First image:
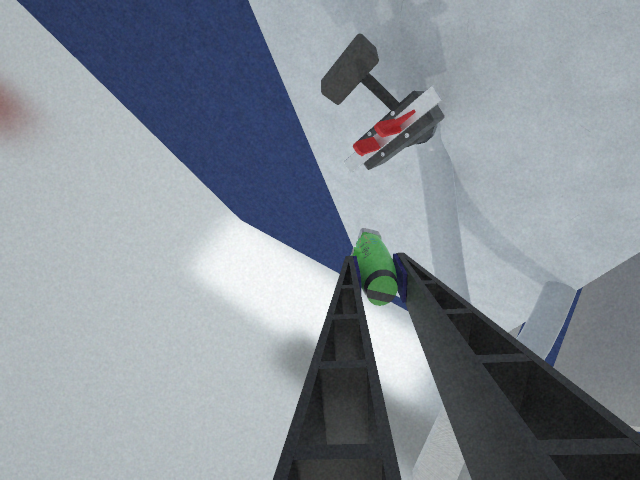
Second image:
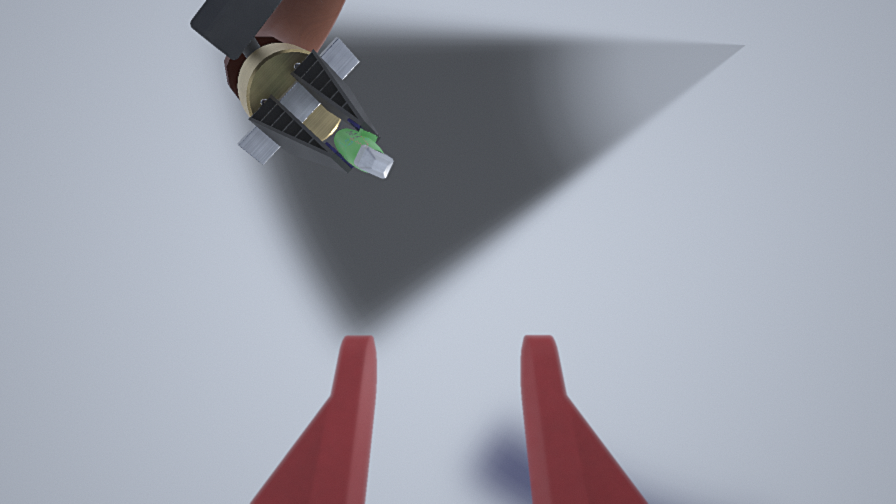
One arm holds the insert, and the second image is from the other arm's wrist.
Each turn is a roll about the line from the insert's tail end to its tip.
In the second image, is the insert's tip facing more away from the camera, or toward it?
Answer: Toward
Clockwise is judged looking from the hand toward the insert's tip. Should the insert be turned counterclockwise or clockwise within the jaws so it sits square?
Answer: Counterclockwise
